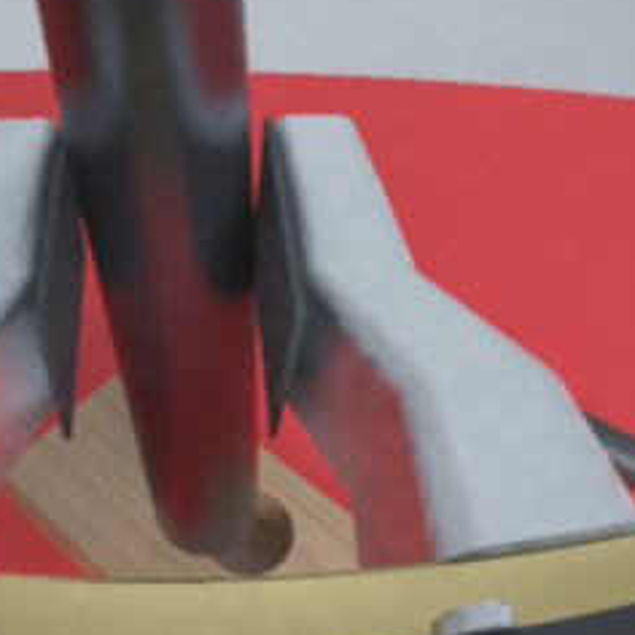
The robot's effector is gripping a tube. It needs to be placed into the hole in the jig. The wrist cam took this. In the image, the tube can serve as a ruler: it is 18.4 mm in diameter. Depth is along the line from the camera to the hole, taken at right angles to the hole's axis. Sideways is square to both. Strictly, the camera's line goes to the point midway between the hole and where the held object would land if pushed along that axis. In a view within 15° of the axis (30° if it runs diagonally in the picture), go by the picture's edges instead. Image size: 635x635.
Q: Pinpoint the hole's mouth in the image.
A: (247, 531)

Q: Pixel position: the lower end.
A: (206, 509)

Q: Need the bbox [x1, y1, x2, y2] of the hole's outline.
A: [200, 488, 294, 576]

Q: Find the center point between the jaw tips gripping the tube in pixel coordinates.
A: (167, 190)

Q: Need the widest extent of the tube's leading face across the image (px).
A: 103 px

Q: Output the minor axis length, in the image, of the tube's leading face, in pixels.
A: 90 px

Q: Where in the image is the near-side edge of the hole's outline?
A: (231, 573)

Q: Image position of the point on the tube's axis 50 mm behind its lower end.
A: (183, 327)

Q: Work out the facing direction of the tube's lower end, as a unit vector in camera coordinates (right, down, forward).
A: [0.11, 0.74, 0.66]

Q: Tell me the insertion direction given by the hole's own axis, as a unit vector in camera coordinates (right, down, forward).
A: [-0.05, 0.68, 0.73]

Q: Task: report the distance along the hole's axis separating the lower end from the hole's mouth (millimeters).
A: 14.0 mm

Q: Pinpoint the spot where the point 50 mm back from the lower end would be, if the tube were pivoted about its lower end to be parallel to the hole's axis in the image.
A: (252, 355)

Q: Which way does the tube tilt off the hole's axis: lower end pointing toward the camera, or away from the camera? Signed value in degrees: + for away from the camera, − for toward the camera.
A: -1

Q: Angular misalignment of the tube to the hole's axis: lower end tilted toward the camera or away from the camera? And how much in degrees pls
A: Toward, 1°

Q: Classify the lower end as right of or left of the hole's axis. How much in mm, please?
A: Left, 8.6 mm

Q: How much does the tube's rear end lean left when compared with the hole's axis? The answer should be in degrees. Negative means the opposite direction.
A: 11

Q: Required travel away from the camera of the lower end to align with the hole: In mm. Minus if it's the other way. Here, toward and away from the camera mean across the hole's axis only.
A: 4.5
